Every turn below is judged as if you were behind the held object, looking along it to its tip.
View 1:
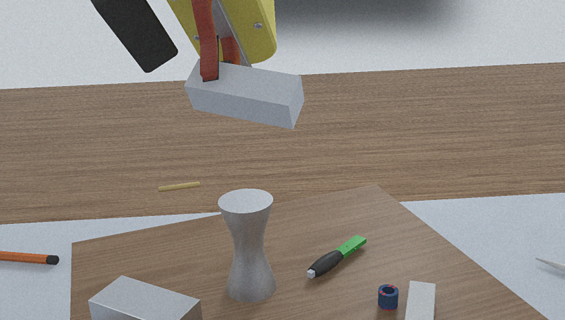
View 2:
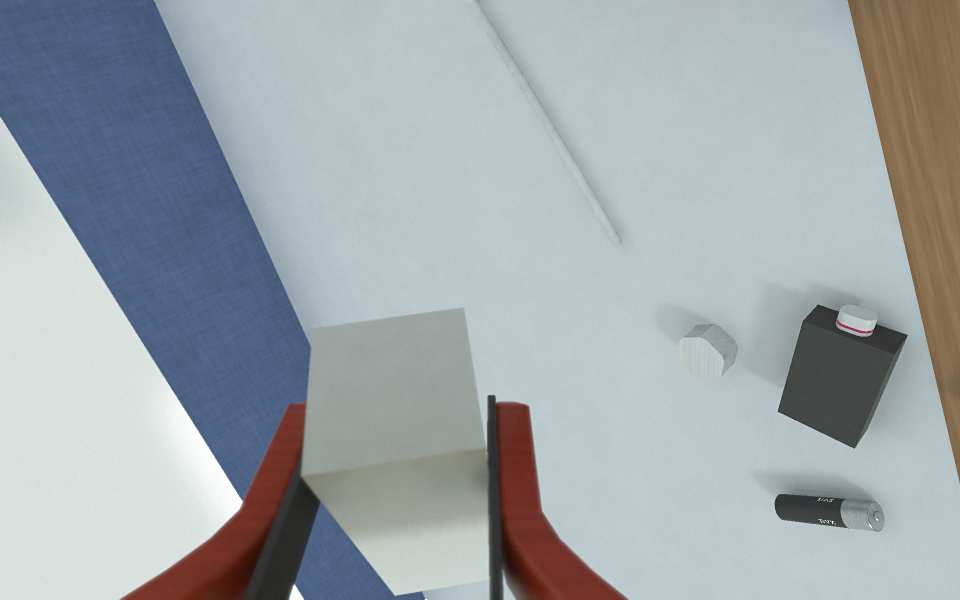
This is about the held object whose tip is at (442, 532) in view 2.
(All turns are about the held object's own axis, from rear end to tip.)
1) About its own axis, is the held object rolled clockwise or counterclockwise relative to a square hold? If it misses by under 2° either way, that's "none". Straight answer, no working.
Counterclockwise
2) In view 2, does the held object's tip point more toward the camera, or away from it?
Away
